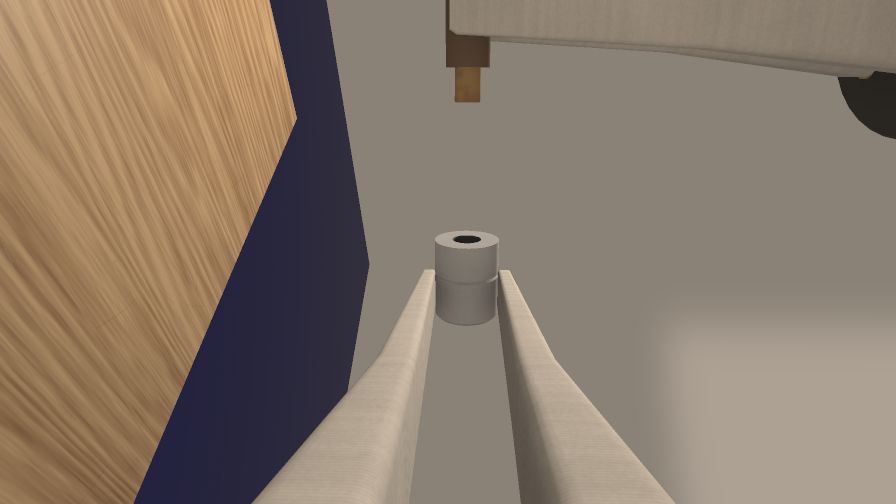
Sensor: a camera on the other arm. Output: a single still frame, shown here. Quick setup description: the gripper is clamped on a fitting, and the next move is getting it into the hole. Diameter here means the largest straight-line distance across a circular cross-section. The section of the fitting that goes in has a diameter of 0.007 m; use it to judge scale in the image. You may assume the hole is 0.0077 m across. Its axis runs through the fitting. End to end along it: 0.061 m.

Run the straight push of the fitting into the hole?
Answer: Yes. It's lined up and straight, so slide it straight in.
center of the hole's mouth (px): (466, 239)
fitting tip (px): (467, 102)
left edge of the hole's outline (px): (453, 239)
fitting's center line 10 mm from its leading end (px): (467, 63)
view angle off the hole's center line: 74°
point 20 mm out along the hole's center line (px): (467, 171)
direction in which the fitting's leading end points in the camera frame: [0.00, 0.95, 0.31]
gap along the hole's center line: 0.0389 m
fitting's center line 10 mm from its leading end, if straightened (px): (467, 63)
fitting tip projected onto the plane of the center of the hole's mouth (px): (466, 239)
